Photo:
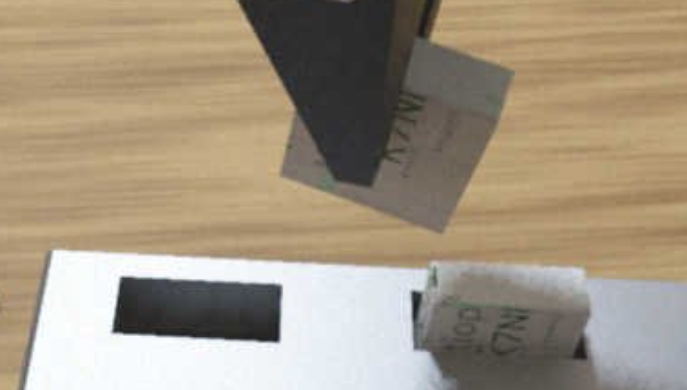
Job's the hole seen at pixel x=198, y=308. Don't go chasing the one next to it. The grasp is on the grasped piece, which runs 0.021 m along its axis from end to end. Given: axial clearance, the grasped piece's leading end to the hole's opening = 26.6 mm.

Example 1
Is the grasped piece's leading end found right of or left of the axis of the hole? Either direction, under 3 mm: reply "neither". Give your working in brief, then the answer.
Bottom at x=368, y=182, hole at x=198, y=308
Gap along the axis ≈ 26.6 mm
Pushed straight in, it lands at x=347, y=316
Its miss has a component of 149.9 px right
Scale that way ≈ 7.01 px/mm
Offset = 149.9 / 7.01 = 21.4 mm
So: Right
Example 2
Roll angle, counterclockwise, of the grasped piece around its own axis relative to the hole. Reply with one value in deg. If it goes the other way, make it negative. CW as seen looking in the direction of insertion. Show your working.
Across its bottom, its midline runs from x=289, y=153 to x=449, y=212
Matched to the hole, that would run from x=284, y=172 to x=452, y=192
So it's rolled about 16° clockwise
So: -16
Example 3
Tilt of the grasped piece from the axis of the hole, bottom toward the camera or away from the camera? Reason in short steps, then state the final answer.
Bottom at x=368, y=182
20 mm back along its center line: x=410, y=70
If it were straight, that would be at x=389, y=49
The difference has a component of 16.8 px toward the camera
At about 6.1 px/mm, that's 16.8 / 6.1 = 2.8 mm
Its upper end leans asin(2.8 / 20) = 8° that way, so its bottom points away from the camera
So: Away
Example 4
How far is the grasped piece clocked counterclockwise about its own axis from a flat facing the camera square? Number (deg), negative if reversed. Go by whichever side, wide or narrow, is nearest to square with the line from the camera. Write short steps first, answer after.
Across its bottom, its midline runs from x=289, y=153 to x=449, y=212
Square to the camera, that would run from x=288, y=154 to x=450, y=211
So it's rolled about 1° clockwise
So: -1
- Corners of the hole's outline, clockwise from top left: x=119, y=275, x=282, y=283, x=280, y=343, x=110, y=334
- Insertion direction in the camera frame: [0.00, 0.58, 0.82]
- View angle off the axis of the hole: 38°
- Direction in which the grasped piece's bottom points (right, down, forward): [-0.09, 0.45, 0.89]
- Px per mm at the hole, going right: 7.0
